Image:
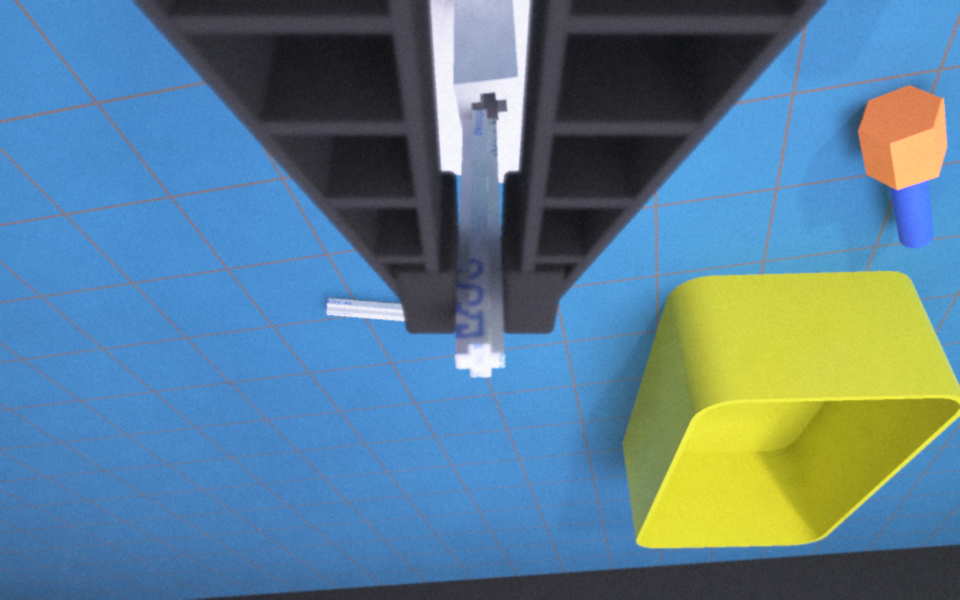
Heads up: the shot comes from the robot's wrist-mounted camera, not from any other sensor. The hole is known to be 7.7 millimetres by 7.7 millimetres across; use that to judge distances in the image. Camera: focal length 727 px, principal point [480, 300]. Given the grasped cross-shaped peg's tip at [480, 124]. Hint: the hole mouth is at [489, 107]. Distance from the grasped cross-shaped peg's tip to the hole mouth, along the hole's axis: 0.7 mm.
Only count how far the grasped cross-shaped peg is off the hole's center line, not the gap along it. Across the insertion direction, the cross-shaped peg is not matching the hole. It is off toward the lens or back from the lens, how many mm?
Back from the lens, 3.9 mm.

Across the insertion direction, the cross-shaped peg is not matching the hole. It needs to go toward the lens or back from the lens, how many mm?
Toward the lens, 3.9 mm.

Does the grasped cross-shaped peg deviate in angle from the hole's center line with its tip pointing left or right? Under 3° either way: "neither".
neither

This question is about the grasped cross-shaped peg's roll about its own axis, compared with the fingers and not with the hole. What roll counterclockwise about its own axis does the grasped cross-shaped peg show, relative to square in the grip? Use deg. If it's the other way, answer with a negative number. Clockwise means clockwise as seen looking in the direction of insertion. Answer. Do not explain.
2

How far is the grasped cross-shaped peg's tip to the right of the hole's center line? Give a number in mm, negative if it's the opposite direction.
-2.1

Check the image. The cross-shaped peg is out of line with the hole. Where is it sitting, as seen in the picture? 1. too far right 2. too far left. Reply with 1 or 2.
2

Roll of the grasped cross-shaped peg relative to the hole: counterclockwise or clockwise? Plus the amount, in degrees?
5° clockwise

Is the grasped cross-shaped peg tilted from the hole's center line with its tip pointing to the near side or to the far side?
far side

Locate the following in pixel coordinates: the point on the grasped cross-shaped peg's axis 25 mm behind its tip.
[480, 191]

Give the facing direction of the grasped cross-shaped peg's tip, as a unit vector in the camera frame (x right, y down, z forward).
[0.00, -0.70, 0.71]

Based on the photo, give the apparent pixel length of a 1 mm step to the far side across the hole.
3.7

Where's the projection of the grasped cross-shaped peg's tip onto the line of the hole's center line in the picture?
[489, 109]

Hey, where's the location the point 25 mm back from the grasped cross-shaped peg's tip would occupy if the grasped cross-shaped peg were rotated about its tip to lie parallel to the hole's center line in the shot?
[481, 208]

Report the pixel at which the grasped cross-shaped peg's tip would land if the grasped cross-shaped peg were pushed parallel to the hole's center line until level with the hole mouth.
[479, 121]

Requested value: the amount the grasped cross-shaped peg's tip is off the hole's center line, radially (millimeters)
4.4
